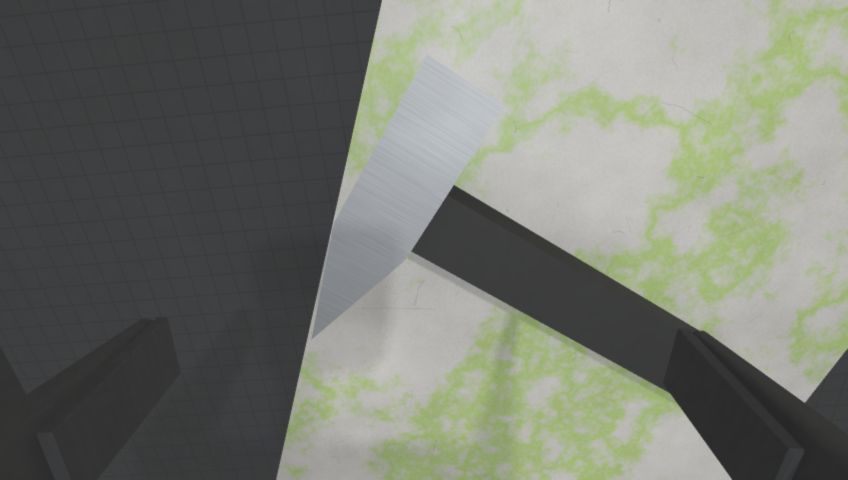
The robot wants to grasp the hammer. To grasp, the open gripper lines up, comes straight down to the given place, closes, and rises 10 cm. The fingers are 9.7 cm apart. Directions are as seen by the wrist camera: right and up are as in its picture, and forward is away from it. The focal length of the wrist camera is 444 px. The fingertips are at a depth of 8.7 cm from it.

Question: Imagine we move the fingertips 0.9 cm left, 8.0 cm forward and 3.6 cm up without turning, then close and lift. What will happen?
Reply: It's held firmly, and lifts cleanly.

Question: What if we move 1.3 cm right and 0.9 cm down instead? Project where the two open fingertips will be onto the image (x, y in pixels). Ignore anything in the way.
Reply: (241, 389) and (735, 399)
